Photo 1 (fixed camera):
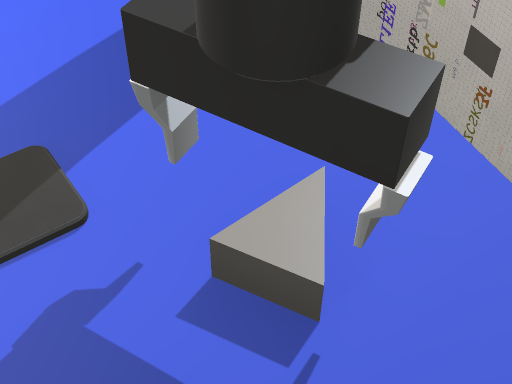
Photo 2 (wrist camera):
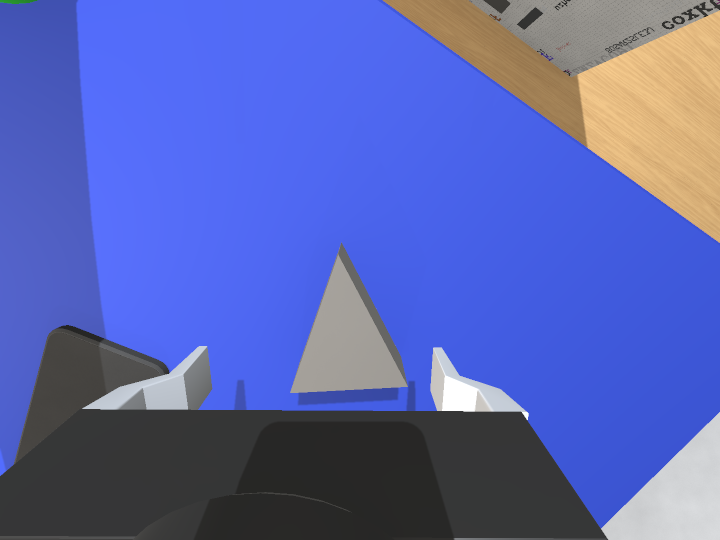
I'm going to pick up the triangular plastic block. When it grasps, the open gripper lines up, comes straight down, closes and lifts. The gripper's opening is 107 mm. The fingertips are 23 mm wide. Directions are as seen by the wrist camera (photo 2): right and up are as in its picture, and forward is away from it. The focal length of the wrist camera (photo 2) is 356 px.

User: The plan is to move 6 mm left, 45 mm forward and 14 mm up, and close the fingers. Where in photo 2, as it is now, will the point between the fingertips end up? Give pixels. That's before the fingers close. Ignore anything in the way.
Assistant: (318, 324)

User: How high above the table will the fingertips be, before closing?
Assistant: 11 mm

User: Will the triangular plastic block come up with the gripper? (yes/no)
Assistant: yes
